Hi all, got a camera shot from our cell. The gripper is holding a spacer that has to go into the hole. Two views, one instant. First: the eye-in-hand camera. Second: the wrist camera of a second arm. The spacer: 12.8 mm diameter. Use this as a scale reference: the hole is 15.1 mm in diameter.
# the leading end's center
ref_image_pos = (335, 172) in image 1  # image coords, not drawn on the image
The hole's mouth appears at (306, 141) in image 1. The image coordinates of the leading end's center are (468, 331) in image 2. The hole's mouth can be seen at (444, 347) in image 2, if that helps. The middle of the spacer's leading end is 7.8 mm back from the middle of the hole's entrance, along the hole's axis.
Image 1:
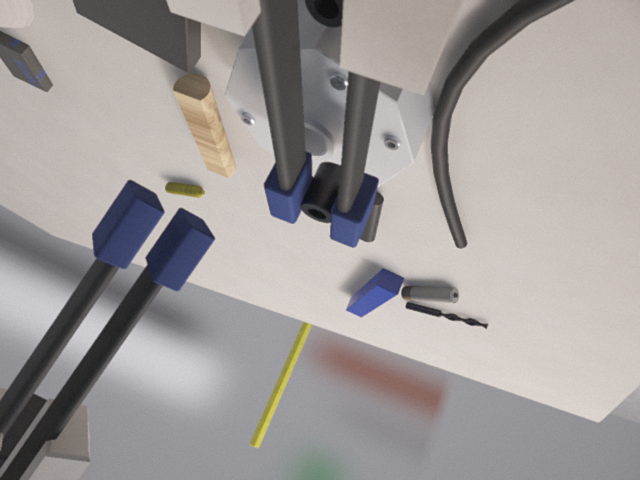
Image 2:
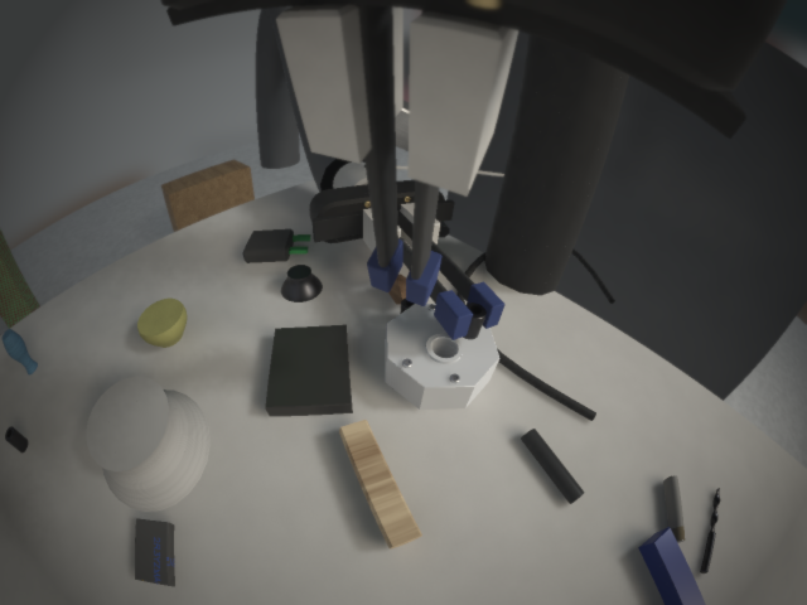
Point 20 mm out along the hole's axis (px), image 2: (450, 322)
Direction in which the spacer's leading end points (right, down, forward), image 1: [0.38, -0.86, 0.33]
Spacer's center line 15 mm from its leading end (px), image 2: (474, 312)

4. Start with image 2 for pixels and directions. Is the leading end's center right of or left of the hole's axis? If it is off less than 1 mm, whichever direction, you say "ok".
Right
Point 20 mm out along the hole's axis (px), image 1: (283, 186)

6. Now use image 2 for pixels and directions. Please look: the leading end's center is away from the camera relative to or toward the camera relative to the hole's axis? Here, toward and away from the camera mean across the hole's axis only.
Away

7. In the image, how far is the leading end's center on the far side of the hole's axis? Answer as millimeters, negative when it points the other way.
+9.8
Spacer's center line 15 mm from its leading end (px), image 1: (319, 208)

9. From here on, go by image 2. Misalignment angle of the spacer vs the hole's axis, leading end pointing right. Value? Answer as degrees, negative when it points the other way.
-1

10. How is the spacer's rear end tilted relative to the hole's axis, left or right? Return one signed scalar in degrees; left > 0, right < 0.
-1
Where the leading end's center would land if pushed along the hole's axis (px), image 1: (343, 155)
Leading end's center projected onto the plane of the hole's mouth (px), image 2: (465, 340)
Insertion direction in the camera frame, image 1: [0.39, -0.85, 0.35]
